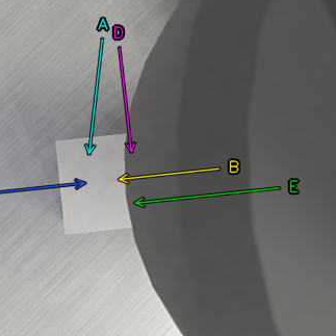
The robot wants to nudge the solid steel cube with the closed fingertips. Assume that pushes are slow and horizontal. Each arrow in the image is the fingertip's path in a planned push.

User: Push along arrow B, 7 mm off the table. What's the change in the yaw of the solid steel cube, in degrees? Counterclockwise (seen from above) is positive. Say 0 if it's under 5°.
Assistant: 0

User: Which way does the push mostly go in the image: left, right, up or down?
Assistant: left
